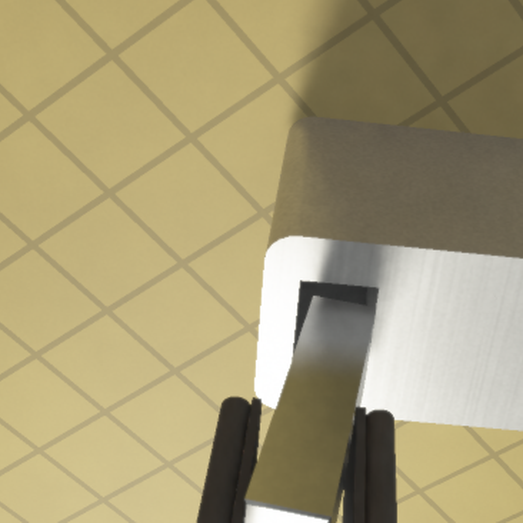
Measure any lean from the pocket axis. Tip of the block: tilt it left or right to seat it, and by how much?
Left by 8°

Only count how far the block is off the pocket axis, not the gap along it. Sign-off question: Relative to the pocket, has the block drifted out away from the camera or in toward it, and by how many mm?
Out away from the camera, 1.4 mm

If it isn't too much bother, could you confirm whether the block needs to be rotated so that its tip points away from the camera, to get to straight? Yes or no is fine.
No

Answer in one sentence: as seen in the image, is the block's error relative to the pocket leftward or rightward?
Its error is rightward.
